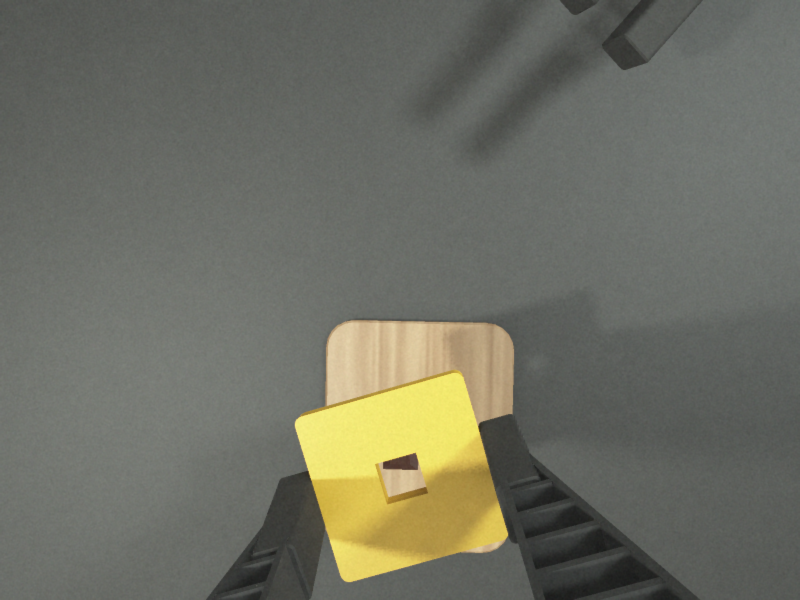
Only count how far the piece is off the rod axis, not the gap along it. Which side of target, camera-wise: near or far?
Far.

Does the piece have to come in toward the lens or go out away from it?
in

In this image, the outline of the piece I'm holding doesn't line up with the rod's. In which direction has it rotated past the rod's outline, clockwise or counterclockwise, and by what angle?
Counterclockwise, 17°.

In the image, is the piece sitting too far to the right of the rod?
Yes

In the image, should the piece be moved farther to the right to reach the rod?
No
